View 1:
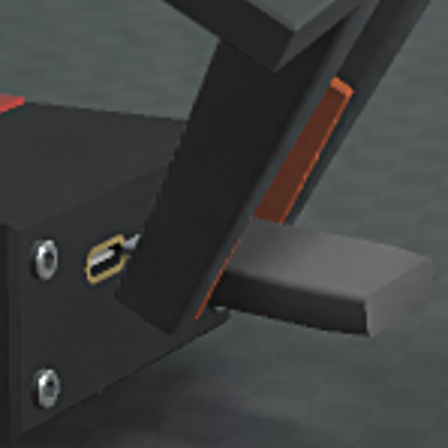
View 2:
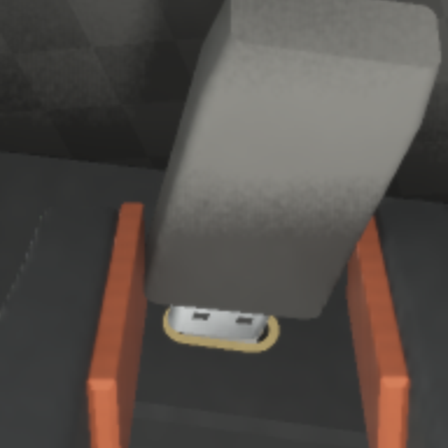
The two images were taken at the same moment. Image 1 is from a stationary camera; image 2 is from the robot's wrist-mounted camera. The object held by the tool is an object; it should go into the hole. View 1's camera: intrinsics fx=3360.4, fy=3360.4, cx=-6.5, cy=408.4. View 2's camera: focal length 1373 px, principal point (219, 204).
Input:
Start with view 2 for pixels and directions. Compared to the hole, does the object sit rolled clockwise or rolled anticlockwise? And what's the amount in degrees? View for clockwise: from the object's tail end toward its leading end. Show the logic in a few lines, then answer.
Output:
Across its leading end, its midline runs from (167, 319) to (262, 329)
Matched to the hole, that would run from (168, 312) to (261, 335)
So it's rolled about 9° anticlockwise
So: 9° anticlockwise

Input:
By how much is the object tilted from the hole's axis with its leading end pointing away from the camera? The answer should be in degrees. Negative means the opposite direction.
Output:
3

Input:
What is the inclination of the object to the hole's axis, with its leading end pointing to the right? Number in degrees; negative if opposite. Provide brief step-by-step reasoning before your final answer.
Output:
Leading end at (215, 324)
30 mm back along its center line: (300, 112)
If it were straight, that would be at (204, 93)
The difference has a component of 95.5 px to the right
At about 14.9 px/mm, that's 95.5 / 14.9 = 6.4 mm
Its tail end leans asin(6.4 / 30) = 12° that way, so its leading end points to the left
So: -12

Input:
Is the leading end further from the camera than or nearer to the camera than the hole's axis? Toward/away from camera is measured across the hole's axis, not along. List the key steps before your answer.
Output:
View 2: leading end at (215, 324), hole at (220, 325)
View 1: leading end at (142, 241), hole at (106, 259)
Let g be the gap along the axis, d the offset away from view 2's camera, and s the offset to the right in view 2
s ≈ -0.5 mm
In view 2 it looks 0.1 mm out along the axis: 0.52 g + 0.86 d = 0.1
In view 1 it looks 4.1 mm out along the axis: 0.89 g + 0.22 d - 0.4 s = 4.1
Solving: g = 5.1 mm, d = -3.0 mm
So: Nearer

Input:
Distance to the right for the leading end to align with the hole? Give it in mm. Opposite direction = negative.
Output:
0.5
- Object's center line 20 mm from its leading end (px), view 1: (270, 269)
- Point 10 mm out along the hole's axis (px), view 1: (178, 269)
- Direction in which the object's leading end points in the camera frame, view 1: [-0.73, -0.20, 0.65]
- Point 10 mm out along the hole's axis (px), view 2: (218, 263)
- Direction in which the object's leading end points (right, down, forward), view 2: [-0.19, 0.55, 0.81]
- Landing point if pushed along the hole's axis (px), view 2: (216, 354)
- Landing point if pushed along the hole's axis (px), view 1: (105, 236)

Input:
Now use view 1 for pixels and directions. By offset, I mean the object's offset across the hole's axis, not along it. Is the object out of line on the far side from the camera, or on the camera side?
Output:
On the camera side, 0.9 mm.
